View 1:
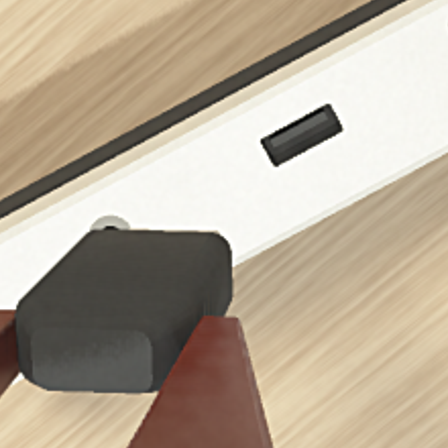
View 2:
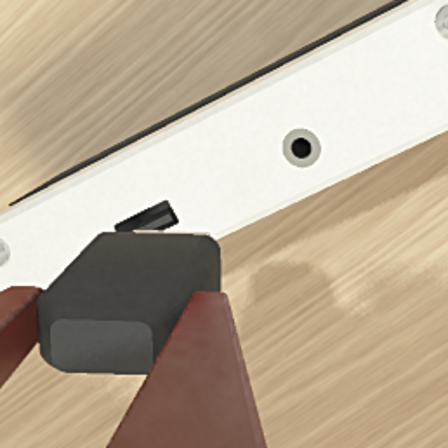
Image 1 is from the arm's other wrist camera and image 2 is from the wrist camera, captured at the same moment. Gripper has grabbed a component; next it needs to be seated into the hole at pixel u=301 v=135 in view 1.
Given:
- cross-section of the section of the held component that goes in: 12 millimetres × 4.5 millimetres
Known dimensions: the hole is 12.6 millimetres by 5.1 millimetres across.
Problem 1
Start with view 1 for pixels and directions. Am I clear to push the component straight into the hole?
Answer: Not yet. Swing the component's rear end 8° right and 2° up in the image, pivoting on its tip. Turn it 29° counterclockwise, as seen from its rear end. Move the component 18 mm right and 9 mm up in the image. Then push it straight in.
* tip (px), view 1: (175, 245)
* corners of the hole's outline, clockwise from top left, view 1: (258, 139), (329, 101), (345, 130), (274, 168)
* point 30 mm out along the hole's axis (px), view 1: (311, 165)
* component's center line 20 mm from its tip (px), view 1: (144, 288)
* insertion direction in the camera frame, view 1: [-0.11, -0.28, 0.96]
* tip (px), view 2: (172, 244)
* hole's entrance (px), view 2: (146, 224)
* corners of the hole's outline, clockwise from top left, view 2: (112, 225), (167, 198), (180, 222), (125, 249)
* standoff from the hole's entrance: 38 mm
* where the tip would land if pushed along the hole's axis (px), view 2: (238, 182)
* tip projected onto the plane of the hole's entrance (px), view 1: (186, 193)

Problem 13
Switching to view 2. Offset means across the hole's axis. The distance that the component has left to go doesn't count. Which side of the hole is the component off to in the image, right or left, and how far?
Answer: Right, 18 mm
